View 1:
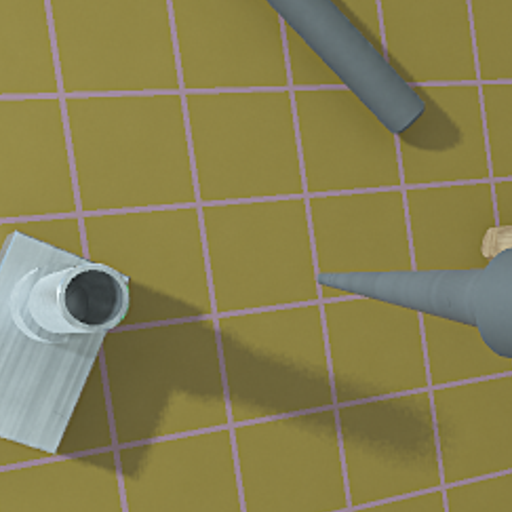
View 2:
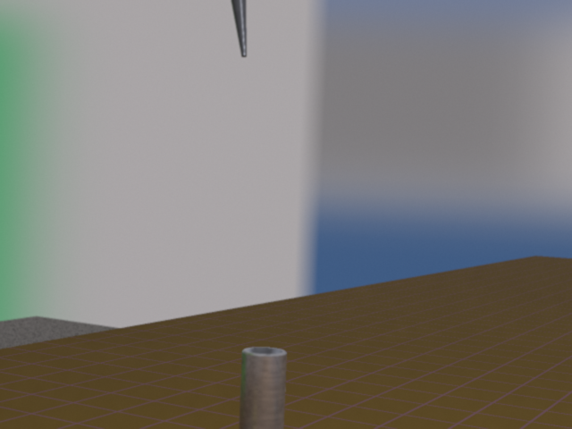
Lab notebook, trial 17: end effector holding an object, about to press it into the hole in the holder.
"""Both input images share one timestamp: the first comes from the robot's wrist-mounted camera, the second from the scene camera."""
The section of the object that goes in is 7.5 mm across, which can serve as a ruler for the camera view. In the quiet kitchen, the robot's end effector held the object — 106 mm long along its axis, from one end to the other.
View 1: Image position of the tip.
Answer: (321, 278)

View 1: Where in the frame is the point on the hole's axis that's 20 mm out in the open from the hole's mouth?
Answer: (116, 293)

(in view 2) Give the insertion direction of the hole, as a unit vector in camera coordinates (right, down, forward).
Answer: [-0.04, 1.00, 0.04]

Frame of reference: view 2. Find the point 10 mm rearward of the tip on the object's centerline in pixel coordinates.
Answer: (241, 24)

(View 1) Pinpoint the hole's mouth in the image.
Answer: (94, 297)

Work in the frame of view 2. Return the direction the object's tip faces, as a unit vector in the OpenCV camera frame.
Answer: [0.10, 0.97, -0.21]

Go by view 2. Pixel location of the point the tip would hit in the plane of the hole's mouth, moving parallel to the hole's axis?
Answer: (232, 344)

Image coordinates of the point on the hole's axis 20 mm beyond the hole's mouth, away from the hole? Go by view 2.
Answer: (267, 282)

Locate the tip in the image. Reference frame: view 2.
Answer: (244, 56)

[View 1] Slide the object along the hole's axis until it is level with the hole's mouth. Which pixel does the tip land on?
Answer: (162, 299)

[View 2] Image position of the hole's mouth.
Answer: (264, 350)

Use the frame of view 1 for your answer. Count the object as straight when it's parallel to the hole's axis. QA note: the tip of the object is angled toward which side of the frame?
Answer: Left

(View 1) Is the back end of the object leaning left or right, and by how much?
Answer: Right, 15.4°

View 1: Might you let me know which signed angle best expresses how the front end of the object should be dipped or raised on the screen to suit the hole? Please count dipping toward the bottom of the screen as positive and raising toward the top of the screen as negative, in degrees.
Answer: +6.3°

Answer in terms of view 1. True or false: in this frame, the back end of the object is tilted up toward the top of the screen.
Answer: False

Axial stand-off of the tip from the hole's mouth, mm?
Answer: 86 mm

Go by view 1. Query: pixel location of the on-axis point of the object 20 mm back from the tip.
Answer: (421, 290)

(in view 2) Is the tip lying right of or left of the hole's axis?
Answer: Left

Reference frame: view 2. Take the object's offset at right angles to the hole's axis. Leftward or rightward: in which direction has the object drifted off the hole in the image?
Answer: Leftward
